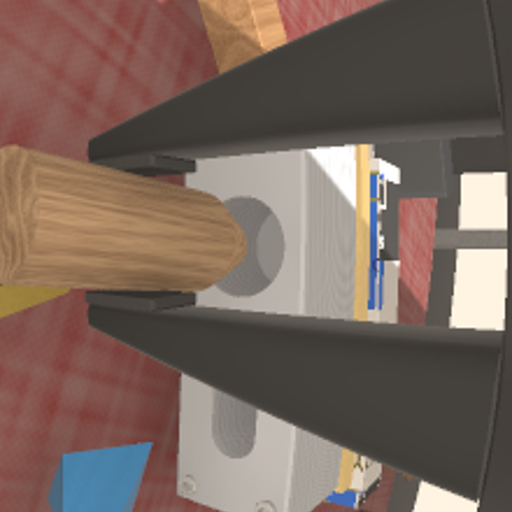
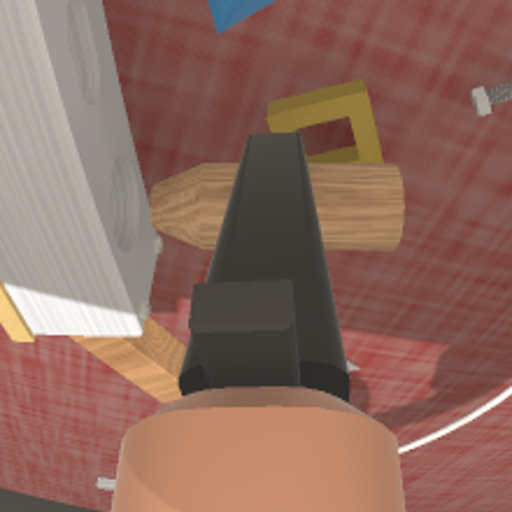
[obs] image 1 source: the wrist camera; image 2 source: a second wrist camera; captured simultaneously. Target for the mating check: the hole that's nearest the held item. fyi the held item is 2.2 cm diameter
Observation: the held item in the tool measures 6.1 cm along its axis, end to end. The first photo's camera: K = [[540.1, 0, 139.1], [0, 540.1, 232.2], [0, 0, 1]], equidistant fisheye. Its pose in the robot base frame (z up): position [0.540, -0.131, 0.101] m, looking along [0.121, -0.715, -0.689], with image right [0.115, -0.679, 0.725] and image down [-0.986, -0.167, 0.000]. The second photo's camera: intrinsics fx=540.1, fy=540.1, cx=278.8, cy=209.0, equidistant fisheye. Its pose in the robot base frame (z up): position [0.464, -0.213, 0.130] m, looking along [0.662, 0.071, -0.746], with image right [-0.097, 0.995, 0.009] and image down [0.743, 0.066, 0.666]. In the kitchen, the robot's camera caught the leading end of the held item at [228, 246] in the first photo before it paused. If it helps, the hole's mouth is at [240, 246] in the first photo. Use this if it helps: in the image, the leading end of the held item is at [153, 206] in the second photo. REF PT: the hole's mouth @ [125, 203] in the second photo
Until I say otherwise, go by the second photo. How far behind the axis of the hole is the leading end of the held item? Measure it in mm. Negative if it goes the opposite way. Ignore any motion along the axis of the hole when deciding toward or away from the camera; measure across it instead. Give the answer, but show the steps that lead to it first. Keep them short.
The second photo: tip at [153, 206], hole at [125, 203]
The first photo: tip at [228, 246], hole at [240, 246]
Let g be the gap along the axis, d the offset away from the second photo's camera, and s the offset downward in the second photo
s ≈ 1.1 mm
In the second photo it looks 7.2 mm out along the axis: 0.95 g + 0.3 d = 7.2
In the first photo it looks 0.0 mm across the axis (down is positive): -0.65 d - 0.76 s = 0.0
Solving: g = 8.0 mm, d = -1.3 mm
So: -1.3
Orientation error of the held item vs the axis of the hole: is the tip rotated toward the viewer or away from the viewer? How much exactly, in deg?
4 deg toward
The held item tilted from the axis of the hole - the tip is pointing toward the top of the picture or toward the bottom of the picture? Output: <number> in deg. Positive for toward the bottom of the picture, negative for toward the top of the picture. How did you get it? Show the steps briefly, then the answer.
Tip at [153, 206]
50 mm back along its center line: [352, 206]
If it were straight, that would be at [353, 198]
The difference has a component of 8.1 px toward the bottom of the picture
At about 4.01 px/mm, that's 8.1 / 4.01 = 2.0 mm
Its rear end leans asin(2.0 / 50) = 2° that way, so its tip points toward the top of the picture
So: -2
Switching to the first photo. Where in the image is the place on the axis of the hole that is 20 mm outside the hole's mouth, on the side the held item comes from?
[190, 246]
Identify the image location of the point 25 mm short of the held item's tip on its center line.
[155, 236]
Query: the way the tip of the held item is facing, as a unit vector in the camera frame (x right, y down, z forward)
[0.70, 0.10, 0.70]
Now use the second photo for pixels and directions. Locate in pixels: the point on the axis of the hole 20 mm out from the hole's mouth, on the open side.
[201, 200]
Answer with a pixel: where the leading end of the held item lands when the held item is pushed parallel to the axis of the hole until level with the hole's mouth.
[123, 207]
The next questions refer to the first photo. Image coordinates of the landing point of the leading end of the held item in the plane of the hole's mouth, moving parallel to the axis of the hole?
[246, 246]
